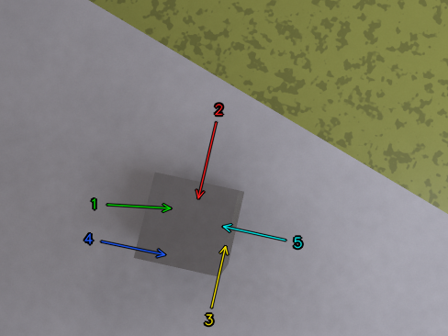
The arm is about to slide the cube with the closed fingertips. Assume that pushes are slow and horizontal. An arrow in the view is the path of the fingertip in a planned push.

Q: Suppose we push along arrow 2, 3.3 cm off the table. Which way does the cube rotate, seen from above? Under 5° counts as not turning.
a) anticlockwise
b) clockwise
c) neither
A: c
